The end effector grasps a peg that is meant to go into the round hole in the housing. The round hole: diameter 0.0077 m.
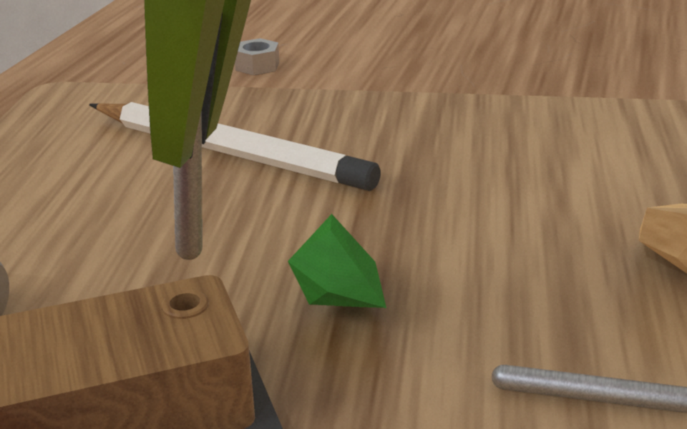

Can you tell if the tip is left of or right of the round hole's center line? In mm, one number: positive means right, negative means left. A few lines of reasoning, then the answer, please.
Tip at (189, 257), round hole at (184, 301)
Gap along the axis ≈ 13.7 mm
Pushed straight in, it lands at (194, 303)
Its miss has a component of 9.3 px right
Scale that way ≈ 4.02 px/mm
Offset = 9.3 / 4.02 = 2.3 mm
Answer: 2.3

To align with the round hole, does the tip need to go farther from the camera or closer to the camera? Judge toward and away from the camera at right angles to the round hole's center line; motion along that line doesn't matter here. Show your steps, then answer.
Tip at (189, 257), round hole at (184, 301)
Gap along the axis ≈ 13.7 mm
Pushed straight in, it lands at (194, 303)
Its miss has a component of 3.3 px closer to the camera
Scale that way ≈ 2.23 px/mm
Offset = 3.3 / 2.23 = 1.5 mm
Answer: farther

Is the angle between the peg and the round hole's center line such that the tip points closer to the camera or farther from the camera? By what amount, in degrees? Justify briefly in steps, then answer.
If it were straight, the peg would be seen about 58° from end-on
It's seen about 56° from end-on
Its back end leans 58 - 56 = 2° closer to the camera, so its tip points farther from the camera
Answer: farther, 2°
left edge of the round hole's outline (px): (169, 303)
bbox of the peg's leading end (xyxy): [182, 254, 195, 261]
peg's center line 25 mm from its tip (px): (187, 168)
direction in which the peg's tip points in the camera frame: [-0.07, 0.85, 0.52]
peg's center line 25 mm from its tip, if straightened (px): (178, 166)
